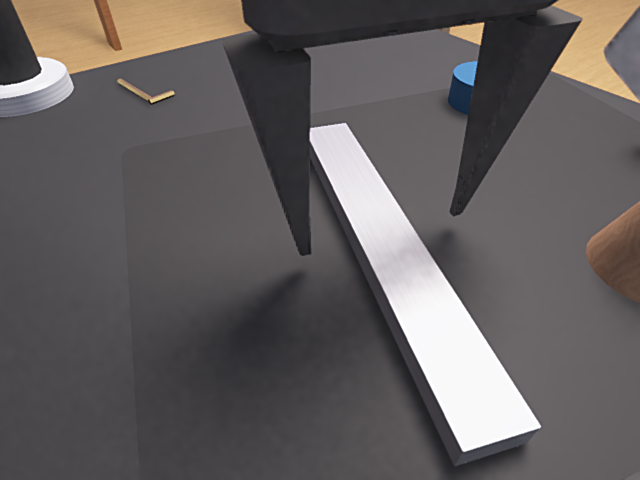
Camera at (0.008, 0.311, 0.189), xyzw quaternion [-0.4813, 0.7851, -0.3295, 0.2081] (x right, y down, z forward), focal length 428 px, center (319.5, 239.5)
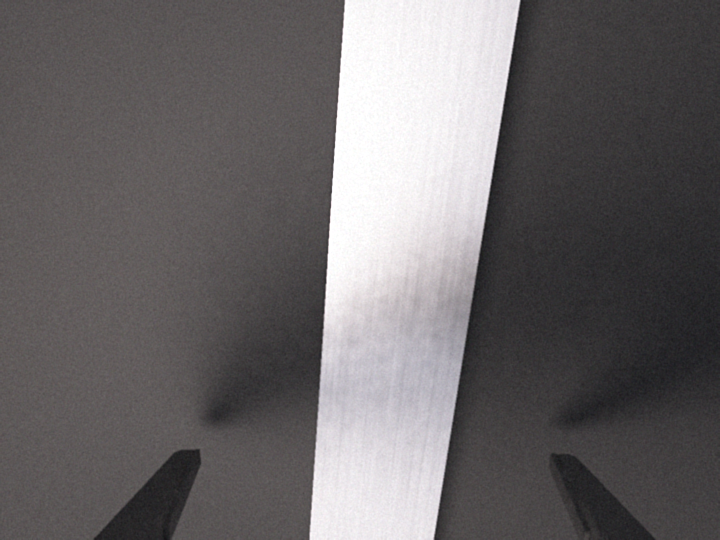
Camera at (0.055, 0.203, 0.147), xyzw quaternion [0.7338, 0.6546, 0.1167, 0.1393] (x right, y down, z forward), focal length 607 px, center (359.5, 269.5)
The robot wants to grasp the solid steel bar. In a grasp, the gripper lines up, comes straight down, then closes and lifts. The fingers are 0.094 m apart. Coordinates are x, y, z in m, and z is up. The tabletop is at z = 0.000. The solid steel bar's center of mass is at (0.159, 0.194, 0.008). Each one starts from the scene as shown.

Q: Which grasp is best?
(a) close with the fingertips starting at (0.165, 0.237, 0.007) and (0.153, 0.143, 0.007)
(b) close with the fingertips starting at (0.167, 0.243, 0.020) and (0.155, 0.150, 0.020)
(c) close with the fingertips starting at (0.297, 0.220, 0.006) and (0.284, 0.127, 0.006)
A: (a)
